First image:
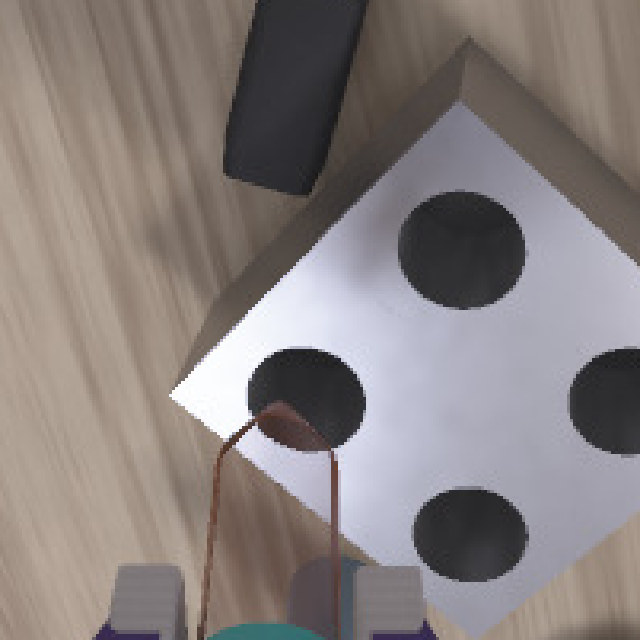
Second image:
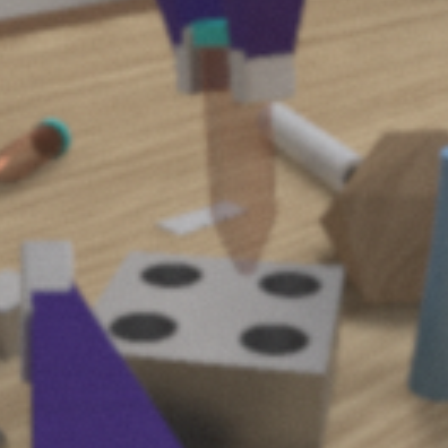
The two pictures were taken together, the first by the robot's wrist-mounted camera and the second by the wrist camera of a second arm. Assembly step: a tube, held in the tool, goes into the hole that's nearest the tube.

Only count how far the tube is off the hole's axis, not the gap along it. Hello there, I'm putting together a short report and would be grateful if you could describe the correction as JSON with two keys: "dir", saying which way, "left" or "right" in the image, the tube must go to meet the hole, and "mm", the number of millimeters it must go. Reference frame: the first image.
{"dir": "right", "mm": 3.2}
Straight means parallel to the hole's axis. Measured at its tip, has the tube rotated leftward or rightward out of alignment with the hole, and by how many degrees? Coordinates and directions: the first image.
Leftward, 8°
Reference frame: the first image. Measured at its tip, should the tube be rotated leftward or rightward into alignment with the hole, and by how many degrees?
Rightward, 8°
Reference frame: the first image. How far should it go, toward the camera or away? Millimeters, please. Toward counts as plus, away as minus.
-9.5 mm
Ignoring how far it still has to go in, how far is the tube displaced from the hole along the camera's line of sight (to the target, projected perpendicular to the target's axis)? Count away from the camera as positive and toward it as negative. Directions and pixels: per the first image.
-9.5 mm
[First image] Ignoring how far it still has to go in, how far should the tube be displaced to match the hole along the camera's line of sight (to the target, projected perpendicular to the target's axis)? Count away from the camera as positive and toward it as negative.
+9.5 mm
